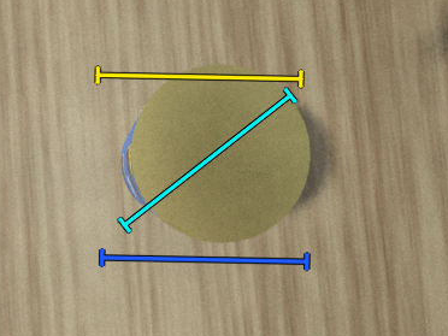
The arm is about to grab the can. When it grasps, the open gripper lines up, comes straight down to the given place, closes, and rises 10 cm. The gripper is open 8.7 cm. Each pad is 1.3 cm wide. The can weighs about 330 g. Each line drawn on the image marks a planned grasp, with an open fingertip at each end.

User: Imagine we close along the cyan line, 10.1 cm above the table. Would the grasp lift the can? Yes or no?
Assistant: Yes
